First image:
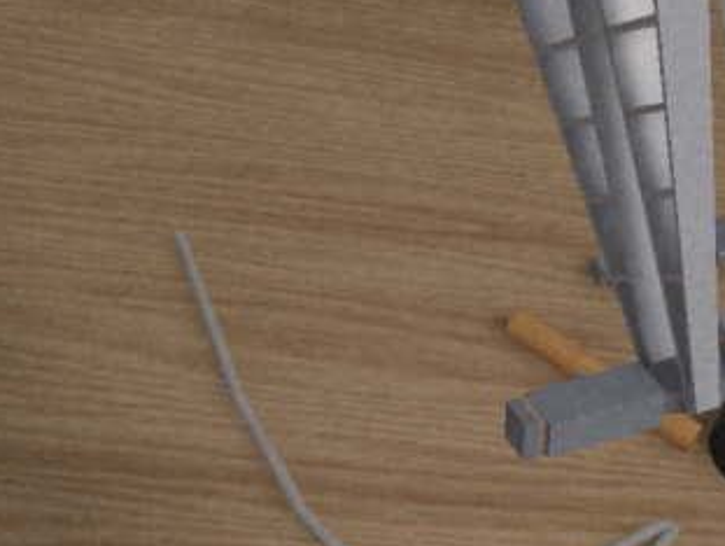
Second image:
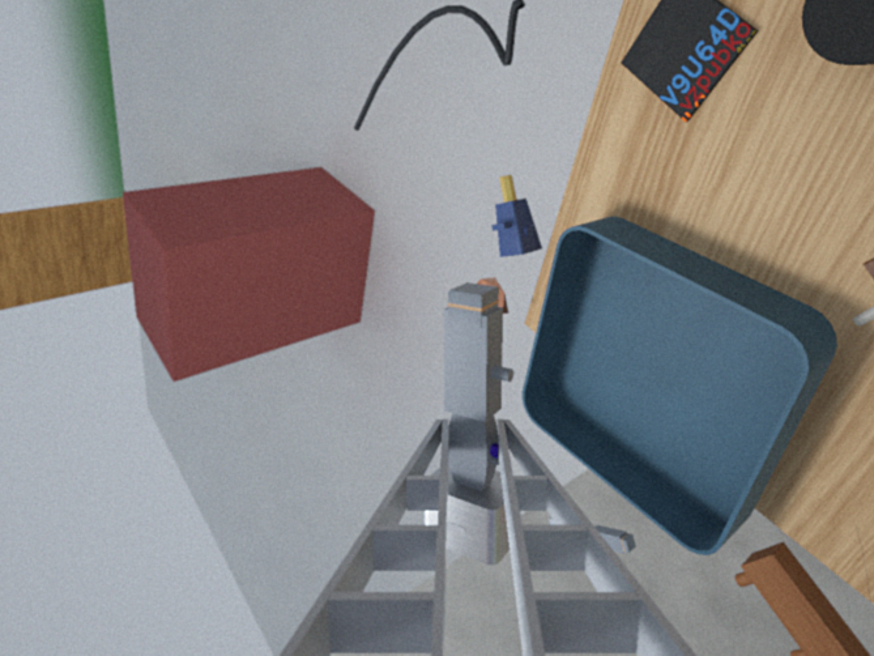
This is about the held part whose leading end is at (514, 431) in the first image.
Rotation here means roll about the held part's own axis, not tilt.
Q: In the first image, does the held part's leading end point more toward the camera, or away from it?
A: toward

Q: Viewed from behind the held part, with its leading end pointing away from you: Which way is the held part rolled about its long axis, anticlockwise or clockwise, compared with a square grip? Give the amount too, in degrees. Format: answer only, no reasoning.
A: anticlockwise, 30.9°

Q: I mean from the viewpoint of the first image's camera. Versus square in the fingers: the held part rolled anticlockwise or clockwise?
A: clockwise

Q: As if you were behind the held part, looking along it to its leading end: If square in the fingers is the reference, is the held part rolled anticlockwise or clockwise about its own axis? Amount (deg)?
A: anticlockwise, 30.9°

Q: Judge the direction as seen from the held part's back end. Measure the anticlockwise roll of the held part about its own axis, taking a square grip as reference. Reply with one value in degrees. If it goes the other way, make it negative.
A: 30.9
